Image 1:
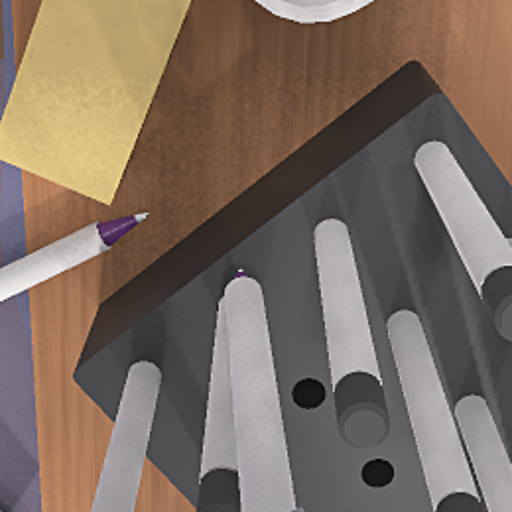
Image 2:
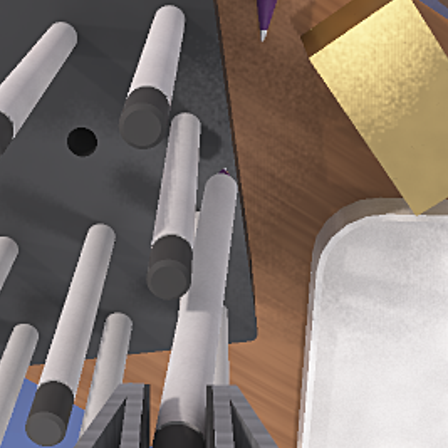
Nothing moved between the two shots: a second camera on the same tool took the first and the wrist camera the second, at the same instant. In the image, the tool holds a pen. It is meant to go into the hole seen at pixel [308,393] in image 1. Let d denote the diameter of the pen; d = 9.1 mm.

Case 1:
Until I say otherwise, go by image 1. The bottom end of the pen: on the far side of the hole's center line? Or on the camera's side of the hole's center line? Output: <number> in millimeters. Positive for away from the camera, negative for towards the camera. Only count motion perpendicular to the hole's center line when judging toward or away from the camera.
-40

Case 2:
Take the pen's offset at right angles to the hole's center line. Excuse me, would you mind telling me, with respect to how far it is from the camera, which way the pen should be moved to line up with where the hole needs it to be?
Farther from the camera

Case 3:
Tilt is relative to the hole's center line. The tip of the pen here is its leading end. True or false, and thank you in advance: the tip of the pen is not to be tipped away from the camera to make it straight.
False

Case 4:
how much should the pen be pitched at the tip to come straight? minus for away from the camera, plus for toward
-2°

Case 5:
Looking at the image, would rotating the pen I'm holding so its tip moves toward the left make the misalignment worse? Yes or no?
Yes

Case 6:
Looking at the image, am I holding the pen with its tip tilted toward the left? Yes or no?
Yes
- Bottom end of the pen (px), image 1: (240, 270)
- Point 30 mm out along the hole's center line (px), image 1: (313, 445)
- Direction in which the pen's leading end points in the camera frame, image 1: [-0.06, -0.45, 0.89]
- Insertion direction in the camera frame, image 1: [0.01, -0.42, 0.91]
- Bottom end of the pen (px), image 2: (224, 168)
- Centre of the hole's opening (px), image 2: (82, 142)
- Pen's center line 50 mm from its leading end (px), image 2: (212, 240)
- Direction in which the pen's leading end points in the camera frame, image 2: [0.12, -0.43, 0.89]
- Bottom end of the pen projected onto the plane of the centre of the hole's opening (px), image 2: (224, 156)
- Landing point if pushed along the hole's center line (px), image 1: (241, 255)

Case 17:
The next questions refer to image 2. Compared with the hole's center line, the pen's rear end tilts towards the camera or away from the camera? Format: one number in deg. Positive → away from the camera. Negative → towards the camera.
3
